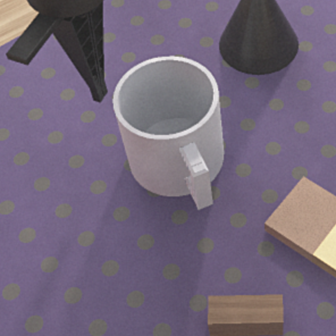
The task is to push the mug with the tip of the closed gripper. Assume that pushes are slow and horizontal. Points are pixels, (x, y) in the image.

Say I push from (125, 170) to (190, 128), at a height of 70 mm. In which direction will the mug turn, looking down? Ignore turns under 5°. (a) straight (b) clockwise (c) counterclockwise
c
